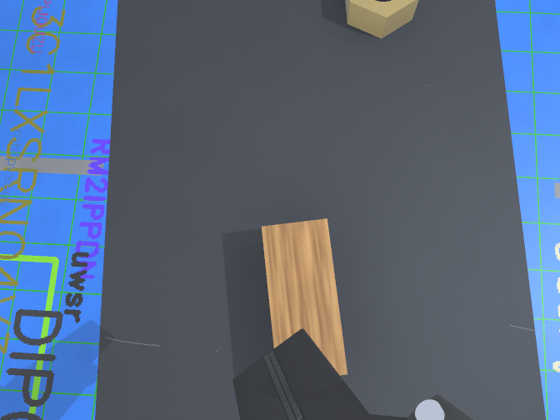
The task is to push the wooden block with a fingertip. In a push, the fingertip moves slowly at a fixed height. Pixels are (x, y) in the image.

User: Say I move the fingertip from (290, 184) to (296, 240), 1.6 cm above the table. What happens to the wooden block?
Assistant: It slides along with almost no turn.
